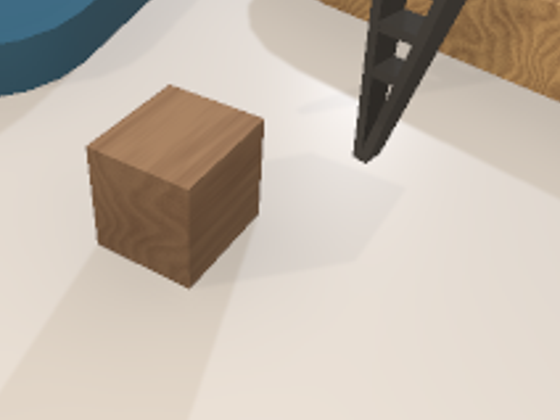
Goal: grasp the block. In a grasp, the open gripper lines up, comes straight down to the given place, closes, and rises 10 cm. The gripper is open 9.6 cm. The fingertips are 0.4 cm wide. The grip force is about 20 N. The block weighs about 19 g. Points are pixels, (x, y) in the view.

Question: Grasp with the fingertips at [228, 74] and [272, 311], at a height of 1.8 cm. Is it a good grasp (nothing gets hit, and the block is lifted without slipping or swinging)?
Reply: No
